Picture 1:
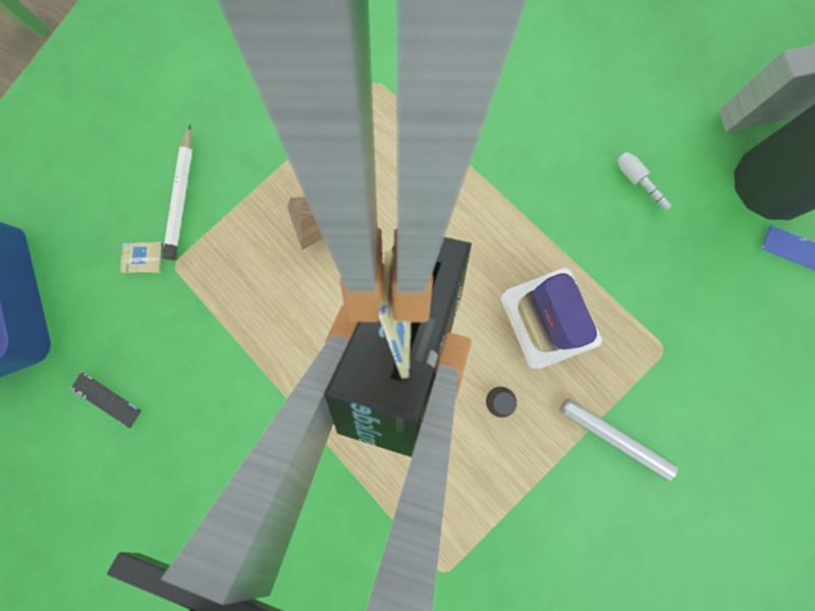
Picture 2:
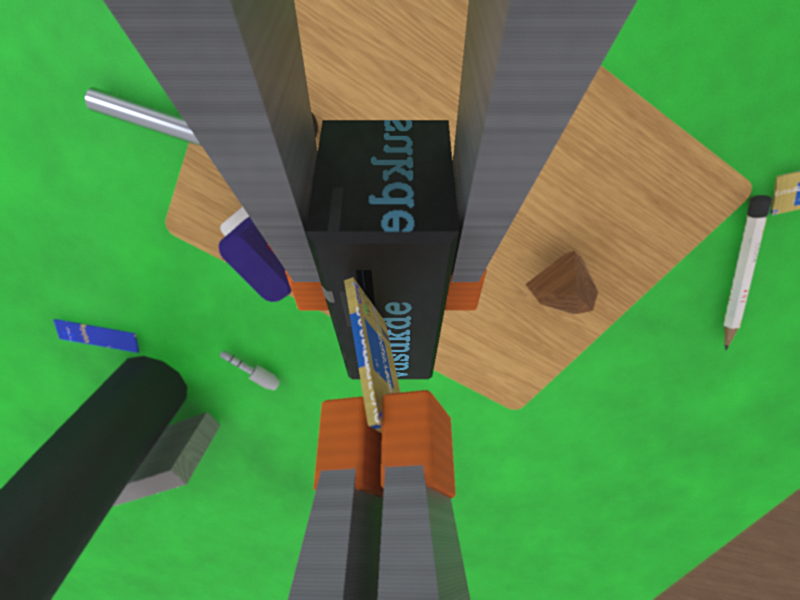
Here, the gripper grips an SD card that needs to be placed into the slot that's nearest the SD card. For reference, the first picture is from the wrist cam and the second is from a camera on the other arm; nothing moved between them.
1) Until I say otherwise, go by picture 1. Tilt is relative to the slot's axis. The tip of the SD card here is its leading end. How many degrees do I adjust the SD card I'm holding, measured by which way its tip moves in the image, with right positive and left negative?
-11°

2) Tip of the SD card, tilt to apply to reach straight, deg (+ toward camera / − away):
-3°

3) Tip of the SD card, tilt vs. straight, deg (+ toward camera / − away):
3°

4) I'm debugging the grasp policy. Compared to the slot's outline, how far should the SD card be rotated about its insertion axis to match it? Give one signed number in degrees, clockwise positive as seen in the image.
16°

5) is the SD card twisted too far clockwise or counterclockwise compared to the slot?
counterclockwise

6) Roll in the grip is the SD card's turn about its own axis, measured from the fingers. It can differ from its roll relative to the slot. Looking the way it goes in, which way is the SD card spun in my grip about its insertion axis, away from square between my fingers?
Clockwise
